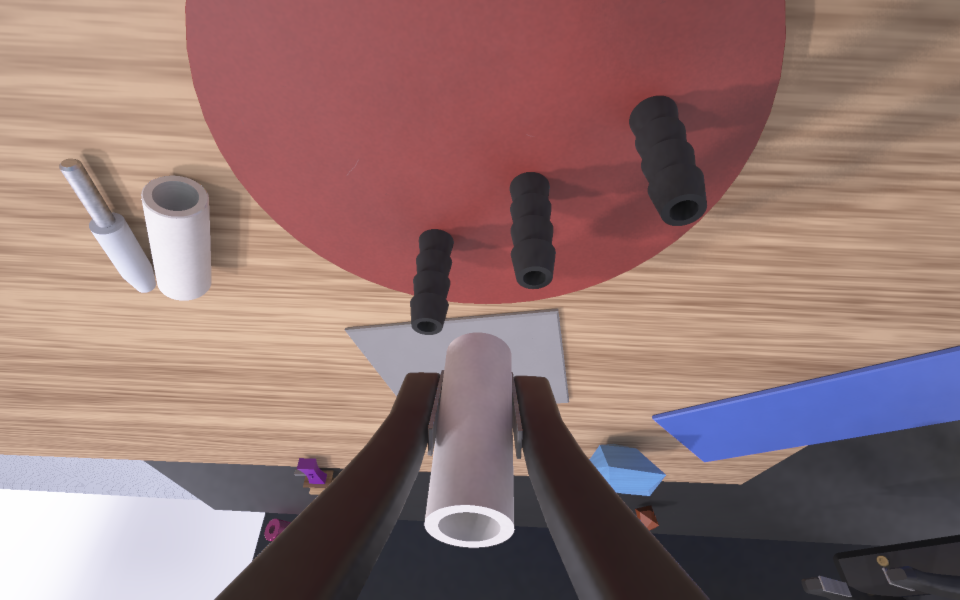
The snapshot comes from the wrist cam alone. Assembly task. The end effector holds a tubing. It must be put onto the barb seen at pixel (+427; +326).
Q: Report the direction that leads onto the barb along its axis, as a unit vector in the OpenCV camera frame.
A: [0.03, -0.80, 0.60]
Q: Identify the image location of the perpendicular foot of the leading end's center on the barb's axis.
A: [423, 360]
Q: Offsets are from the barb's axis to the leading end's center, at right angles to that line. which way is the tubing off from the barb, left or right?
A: right
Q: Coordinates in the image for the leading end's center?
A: [478, 354]
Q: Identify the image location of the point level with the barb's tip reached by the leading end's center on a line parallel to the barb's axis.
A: [480, 320]
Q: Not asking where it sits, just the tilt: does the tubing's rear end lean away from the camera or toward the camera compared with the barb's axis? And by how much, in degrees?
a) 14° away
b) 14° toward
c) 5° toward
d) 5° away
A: b
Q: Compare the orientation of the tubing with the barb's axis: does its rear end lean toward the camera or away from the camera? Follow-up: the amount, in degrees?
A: 14° toward
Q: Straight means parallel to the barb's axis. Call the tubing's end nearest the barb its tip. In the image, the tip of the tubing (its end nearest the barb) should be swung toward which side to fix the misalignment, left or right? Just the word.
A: left
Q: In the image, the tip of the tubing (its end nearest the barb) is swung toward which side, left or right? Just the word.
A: right
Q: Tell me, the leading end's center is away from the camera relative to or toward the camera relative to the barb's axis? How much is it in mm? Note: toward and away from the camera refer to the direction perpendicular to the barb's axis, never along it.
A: 4 mm toward
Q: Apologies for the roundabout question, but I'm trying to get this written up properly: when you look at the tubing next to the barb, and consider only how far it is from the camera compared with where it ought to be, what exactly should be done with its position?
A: Move it farther from the camera
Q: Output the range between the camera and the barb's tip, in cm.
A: 9.9 cm
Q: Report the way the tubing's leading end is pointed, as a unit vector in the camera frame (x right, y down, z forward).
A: [0.04, -0.63, 0.77]
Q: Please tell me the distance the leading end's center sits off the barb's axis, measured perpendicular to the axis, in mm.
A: 11
